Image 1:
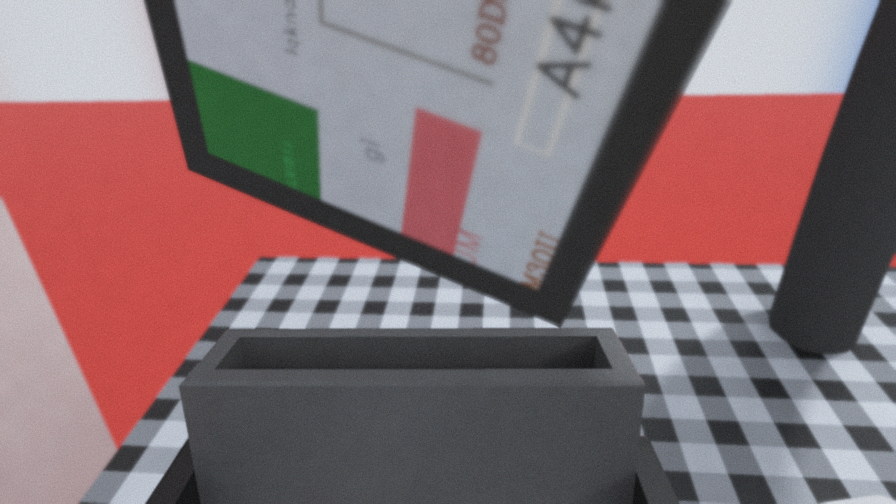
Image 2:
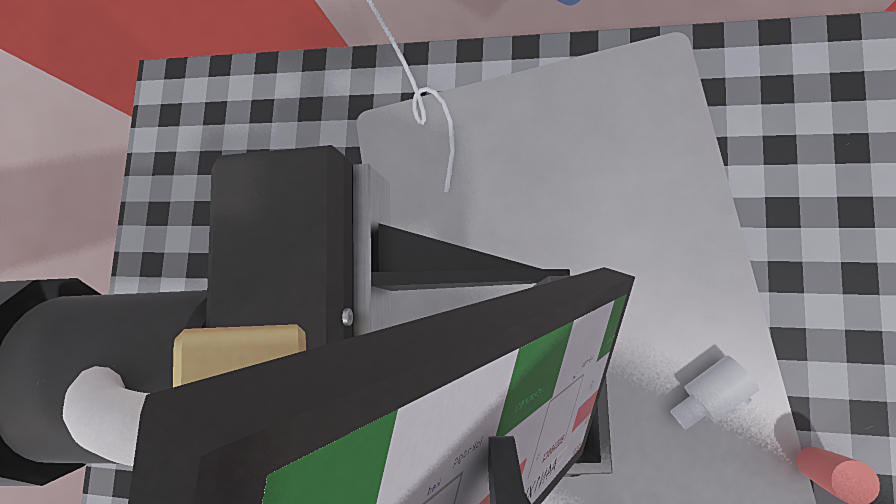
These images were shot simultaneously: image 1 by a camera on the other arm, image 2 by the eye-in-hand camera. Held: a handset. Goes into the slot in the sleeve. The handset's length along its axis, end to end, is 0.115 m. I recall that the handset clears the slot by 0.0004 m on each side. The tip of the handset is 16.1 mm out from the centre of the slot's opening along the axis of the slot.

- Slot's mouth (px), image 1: (414, 352)
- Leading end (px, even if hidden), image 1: (378, 227)
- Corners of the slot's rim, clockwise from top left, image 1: (239, 337), (596, 336), (612, 369), (213, 369)
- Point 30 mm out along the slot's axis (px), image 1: (405, 103)
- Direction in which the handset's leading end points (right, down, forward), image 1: [-0.14, 0.65, 0.75]
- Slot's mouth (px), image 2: (580, 372)
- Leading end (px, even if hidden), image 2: (593, 361)
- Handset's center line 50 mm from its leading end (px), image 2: (511, 426)
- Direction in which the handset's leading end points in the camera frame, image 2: [0.50, -0.05, 0.87]
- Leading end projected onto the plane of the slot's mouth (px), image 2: (579, 358)
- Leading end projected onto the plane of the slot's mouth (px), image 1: (385, 351)
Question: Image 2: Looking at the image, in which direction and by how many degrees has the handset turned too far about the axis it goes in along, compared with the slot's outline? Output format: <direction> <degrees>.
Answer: clockwise 20
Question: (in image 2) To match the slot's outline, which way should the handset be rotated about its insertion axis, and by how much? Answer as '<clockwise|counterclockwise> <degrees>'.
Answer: counterclockwise 20
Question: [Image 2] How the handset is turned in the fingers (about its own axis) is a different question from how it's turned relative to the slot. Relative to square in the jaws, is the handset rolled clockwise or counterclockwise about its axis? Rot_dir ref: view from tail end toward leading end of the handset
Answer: Clockwise
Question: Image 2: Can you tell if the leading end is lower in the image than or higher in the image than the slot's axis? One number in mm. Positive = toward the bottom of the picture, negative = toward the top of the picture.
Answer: -3.6
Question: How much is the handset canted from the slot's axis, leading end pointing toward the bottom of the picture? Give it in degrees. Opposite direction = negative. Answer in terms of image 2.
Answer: -10
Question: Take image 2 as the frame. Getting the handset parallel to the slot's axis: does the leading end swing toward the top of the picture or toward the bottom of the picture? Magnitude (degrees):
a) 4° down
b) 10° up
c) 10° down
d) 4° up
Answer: c
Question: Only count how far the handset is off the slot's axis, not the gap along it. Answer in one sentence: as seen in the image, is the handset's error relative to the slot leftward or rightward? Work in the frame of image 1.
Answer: Its error is leftward.
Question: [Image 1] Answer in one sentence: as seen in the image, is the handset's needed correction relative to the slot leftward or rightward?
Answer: Its needed correction is rightward.
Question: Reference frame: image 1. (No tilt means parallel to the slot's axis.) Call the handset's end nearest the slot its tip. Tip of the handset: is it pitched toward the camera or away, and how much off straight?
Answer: Away, 31°
